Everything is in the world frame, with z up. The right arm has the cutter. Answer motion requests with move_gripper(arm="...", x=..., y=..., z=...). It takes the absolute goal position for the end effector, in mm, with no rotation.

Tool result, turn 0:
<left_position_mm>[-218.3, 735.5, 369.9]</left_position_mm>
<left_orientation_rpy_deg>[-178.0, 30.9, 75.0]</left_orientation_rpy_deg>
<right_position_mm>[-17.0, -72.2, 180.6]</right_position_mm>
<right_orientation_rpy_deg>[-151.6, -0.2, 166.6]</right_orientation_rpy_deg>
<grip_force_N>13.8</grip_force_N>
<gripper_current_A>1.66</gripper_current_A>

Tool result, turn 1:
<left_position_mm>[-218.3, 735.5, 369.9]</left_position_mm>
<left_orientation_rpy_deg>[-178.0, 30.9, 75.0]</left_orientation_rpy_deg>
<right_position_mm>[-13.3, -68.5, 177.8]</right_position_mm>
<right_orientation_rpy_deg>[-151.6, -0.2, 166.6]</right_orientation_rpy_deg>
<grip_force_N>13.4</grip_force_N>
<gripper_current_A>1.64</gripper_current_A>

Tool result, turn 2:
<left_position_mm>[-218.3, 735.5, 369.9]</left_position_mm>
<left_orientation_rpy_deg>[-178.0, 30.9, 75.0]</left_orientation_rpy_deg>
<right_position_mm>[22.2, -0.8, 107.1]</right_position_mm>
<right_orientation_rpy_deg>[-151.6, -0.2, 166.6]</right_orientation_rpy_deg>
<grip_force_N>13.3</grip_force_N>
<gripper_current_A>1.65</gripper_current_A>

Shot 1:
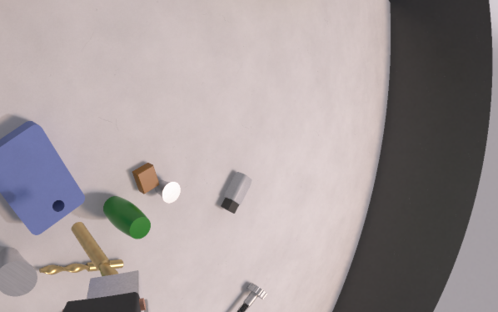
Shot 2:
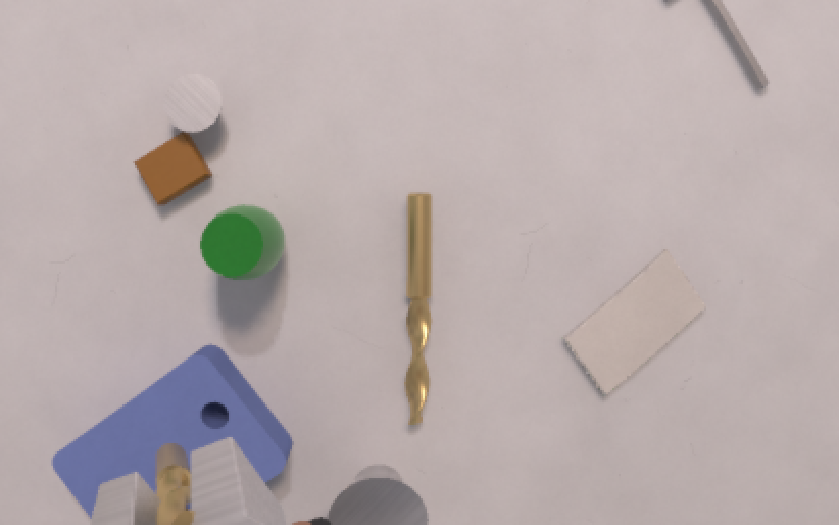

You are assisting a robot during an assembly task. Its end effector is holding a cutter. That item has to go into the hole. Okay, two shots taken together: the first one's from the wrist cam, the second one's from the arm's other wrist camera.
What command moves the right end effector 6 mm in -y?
move_gripper(arm="right", x=22.2, y=-6.8, z=107.1)
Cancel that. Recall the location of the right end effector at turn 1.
[-13.3, -68.5, 177.8]
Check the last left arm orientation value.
[-178.0, 30.9, 75.0]
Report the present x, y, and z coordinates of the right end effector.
[22.2, -0.8, 107.1]
